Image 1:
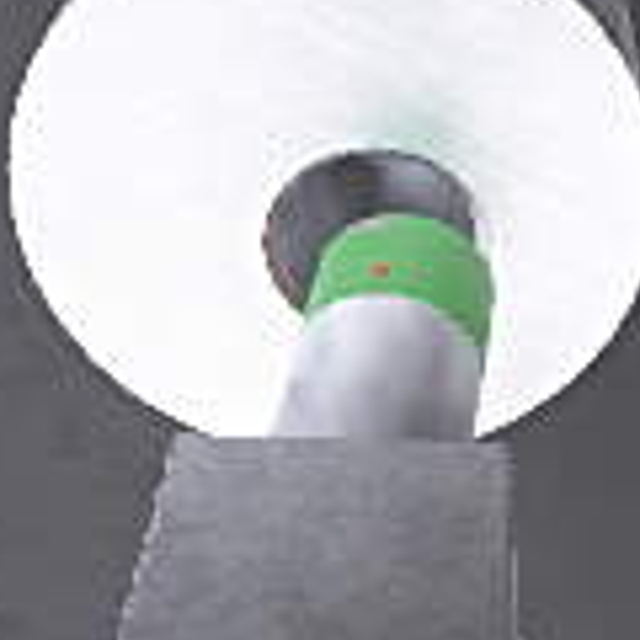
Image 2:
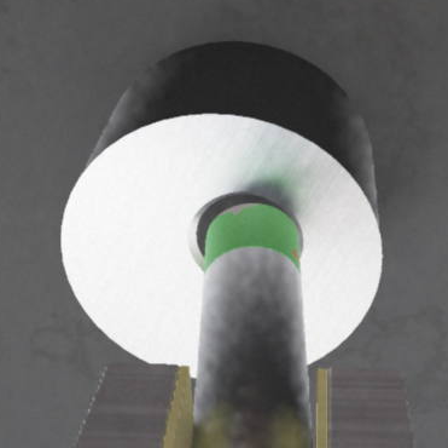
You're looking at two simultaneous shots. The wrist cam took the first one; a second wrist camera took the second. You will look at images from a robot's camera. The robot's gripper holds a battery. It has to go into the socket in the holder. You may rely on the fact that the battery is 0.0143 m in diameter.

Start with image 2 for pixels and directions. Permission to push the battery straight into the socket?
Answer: Not yet. Tilt the battery's tail end 5° to the left and 5° toward the viewer, pivoting on its leading end. Shift the battery 1.0 mm to the left and 2.8 mm away from the viewer. Then guide it straight in.
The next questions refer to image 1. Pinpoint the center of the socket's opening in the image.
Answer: (376, 248)
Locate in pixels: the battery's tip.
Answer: (407, 285)
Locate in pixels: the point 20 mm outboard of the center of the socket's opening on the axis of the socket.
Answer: (360, 399)
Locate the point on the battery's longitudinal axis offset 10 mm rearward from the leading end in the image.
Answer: (389, 366)
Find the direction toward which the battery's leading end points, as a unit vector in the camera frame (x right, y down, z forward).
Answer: [0.12, -0.53, 0.84]
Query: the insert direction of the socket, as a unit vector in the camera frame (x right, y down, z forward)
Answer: [0.03, -0.47, 0.88]
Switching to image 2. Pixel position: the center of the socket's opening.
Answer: (245, 241)
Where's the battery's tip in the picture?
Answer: (252, 238)
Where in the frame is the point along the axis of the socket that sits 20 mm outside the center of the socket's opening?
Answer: (233, 322)
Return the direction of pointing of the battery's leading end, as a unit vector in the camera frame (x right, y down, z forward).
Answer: [-0.04, -0.55, 0.83]
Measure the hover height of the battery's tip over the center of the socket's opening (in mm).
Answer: 3.1
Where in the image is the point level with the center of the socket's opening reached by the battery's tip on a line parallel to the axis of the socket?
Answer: (254, 227)
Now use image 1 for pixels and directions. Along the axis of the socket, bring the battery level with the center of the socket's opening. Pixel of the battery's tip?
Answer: (408, 263)
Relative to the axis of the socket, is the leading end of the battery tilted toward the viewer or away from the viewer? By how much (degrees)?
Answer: 5° toward
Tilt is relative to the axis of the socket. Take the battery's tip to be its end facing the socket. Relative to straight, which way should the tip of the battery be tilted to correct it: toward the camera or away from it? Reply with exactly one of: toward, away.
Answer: away
